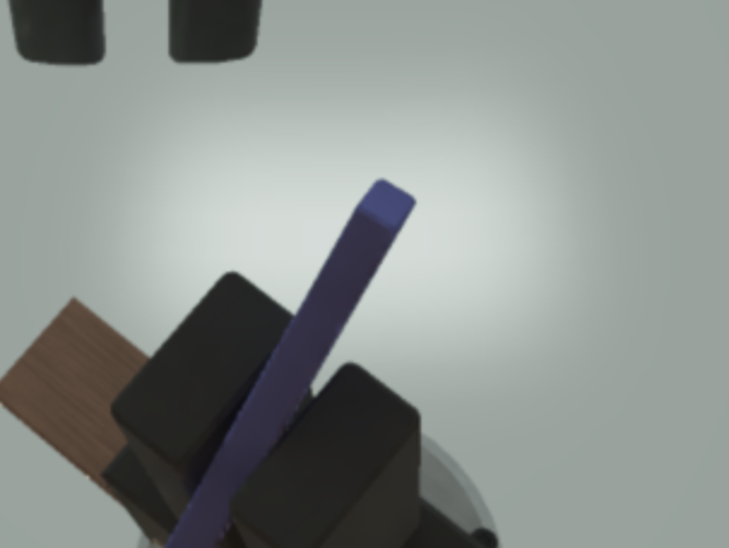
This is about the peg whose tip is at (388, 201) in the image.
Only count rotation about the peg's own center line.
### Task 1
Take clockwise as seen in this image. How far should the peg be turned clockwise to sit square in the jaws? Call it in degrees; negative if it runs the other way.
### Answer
12

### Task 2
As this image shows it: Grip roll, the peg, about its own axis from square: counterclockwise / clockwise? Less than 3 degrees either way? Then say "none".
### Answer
counterclockwise

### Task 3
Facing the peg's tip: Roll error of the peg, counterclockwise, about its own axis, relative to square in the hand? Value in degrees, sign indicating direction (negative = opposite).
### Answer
12
